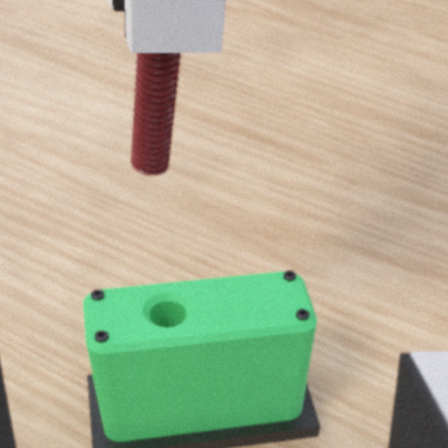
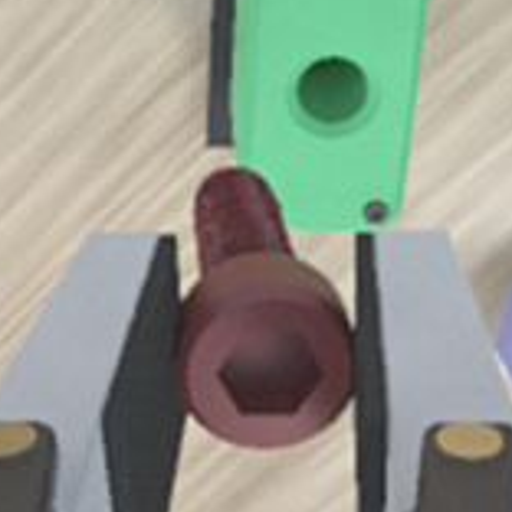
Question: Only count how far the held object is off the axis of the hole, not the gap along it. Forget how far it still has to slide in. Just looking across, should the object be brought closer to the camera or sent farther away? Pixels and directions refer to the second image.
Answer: farther away
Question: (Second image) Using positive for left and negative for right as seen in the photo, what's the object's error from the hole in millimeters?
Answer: +18.2 mm
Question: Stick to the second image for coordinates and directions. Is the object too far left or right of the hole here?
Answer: left
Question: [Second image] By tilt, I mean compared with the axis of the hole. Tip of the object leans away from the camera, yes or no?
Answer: Yes
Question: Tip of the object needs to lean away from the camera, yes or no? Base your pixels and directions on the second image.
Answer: No
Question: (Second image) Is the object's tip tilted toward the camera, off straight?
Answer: No.
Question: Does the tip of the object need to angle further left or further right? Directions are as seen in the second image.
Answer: Further right
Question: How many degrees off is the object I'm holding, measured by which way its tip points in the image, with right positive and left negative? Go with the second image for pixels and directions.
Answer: -3°
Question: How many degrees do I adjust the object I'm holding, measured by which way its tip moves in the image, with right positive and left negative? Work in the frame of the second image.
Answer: 3°
